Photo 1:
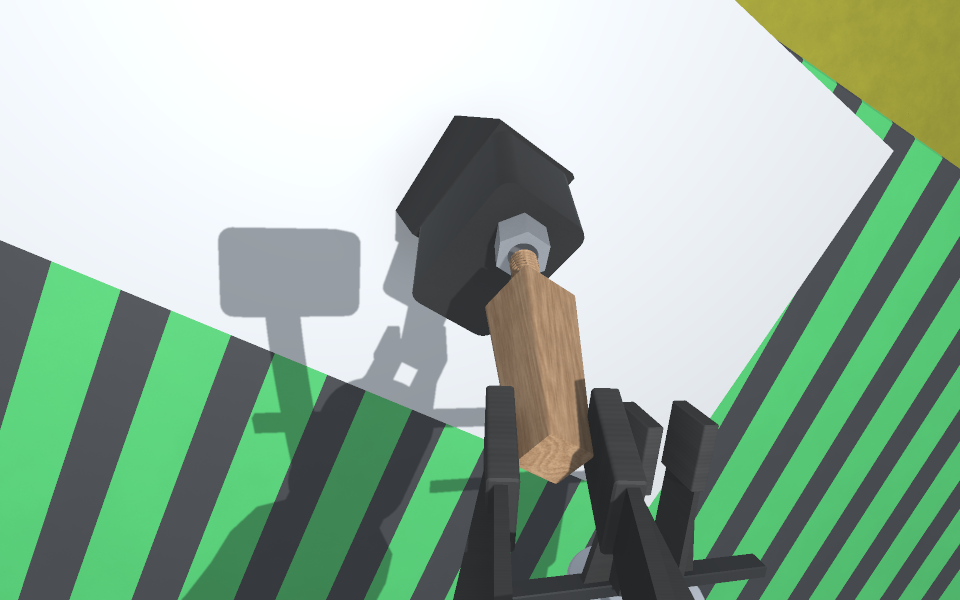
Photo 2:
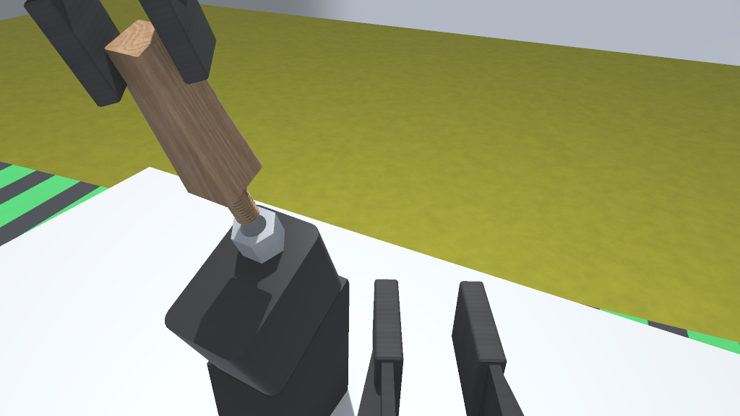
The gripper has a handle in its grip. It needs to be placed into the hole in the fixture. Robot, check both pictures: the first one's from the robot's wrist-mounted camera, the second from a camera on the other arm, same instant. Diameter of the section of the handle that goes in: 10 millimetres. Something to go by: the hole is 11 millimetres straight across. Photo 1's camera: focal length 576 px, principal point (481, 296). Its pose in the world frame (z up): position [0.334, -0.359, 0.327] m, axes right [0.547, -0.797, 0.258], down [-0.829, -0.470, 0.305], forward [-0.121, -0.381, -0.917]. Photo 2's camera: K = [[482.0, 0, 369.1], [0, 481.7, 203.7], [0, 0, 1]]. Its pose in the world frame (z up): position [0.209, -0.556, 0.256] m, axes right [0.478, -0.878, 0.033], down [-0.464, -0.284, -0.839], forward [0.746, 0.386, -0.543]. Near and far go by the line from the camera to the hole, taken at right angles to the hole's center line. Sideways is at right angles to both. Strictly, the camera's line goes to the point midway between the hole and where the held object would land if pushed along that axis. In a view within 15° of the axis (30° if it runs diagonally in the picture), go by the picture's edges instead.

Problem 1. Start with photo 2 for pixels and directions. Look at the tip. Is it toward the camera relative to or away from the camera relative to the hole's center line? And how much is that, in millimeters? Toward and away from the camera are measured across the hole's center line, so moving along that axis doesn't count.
Away, 1.6 mm
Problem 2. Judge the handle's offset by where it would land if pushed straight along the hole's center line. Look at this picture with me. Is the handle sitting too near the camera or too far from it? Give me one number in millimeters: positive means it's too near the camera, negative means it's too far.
-1.6 mm
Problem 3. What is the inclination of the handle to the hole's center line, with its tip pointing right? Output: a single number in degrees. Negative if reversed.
0
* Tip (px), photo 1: (523, 260)
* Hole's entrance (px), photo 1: (523, 256)
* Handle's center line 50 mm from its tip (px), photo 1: (539, 361)
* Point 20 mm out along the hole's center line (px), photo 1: (527, 290)
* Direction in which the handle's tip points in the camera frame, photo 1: [-0.03, -0.61, 0.80]
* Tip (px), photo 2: (248, 215)
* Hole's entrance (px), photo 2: (253, 225)
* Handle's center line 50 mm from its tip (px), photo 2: (192, 125)
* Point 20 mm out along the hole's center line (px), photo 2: (234, 195)
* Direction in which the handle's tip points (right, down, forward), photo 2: [0.15, 0.59, 0.79]
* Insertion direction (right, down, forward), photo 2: [0.16, 0.59, 0.79]
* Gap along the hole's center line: 5.1 mm
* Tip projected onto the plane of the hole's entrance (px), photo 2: (252, 222)
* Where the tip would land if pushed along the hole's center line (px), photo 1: (522, 252)
